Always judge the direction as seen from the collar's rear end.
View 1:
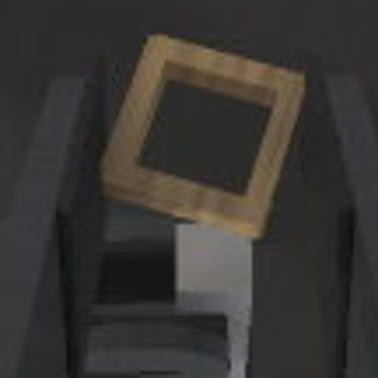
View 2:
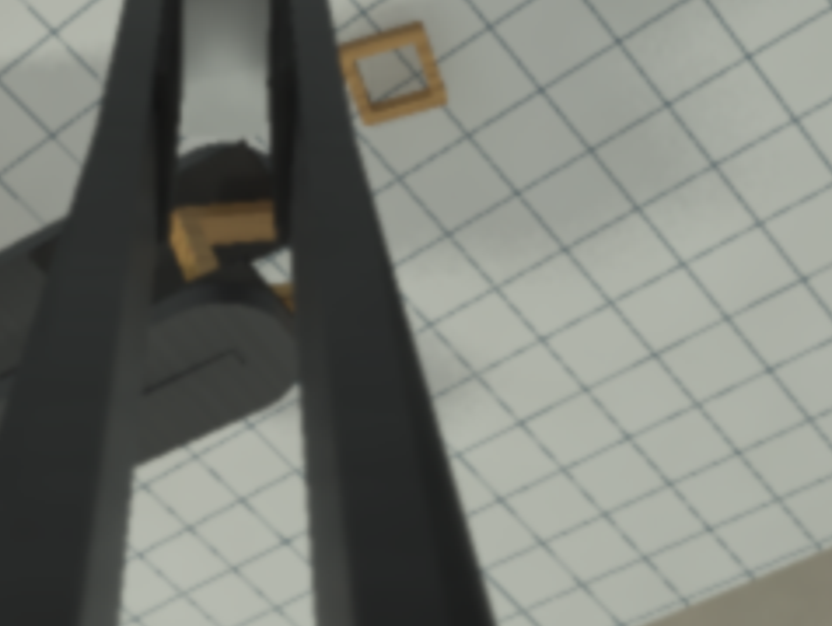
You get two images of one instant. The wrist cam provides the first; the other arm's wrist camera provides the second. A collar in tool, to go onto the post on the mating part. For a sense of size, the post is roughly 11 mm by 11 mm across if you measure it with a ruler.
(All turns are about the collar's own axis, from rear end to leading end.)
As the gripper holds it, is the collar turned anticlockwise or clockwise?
clockwise
